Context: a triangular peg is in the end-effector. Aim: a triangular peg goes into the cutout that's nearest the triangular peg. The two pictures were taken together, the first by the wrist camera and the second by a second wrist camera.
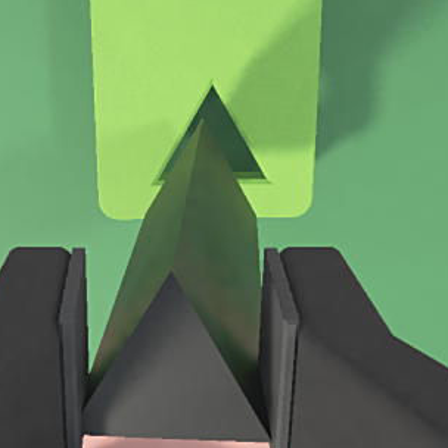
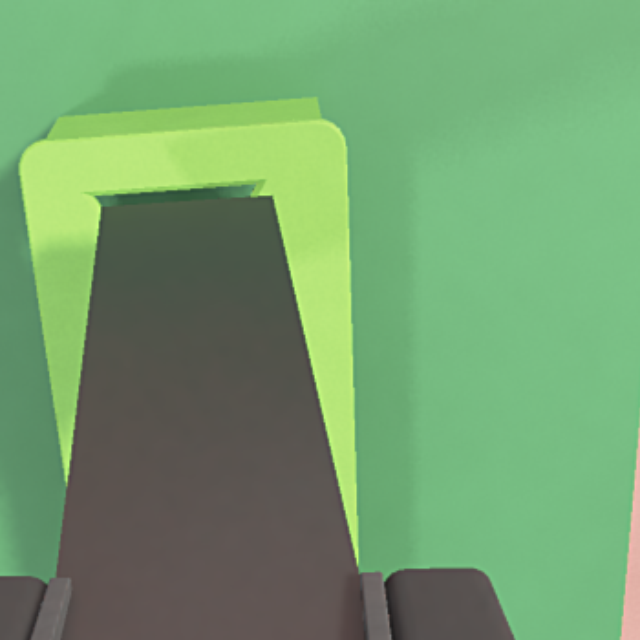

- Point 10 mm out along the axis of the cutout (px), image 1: (213, 159)
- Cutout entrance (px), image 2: (178, 237)
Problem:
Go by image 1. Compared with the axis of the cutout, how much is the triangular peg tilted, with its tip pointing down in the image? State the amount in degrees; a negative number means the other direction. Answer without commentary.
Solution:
3
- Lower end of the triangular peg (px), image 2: (190, 247)
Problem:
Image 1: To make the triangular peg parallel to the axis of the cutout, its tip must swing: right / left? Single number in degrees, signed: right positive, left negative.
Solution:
-3
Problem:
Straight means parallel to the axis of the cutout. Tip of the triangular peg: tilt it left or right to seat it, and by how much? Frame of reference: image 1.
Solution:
Left by 3°
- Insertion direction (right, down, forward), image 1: [0.02, -0.41, 0.91]
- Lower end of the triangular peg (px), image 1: (201, 182)
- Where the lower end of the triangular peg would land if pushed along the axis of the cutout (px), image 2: (194, 215)
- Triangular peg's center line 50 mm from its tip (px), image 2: (198, 398)
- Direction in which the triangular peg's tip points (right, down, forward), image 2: [-0.02, -0.50, 0.86]
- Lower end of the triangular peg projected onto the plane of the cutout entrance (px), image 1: (200, 164)
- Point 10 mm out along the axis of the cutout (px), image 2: (175, 256)
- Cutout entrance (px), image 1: (212, 149)
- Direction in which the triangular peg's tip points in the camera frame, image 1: [0.08, -0.36, 0.93]
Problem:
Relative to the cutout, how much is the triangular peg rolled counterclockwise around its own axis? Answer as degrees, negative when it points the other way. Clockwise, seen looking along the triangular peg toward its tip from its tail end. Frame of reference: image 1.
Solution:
-1
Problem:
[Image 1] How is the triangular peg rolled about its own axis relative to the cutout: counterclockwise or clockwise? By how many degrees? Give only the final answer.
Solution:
Clockwise, 1°
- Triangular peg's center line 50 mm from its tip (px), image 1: (192, 239)
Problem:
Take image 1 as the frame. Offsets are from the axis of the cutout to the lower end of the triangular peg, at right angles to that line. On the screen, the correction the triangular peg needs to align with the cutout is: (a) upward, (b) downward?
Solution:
(a) upward
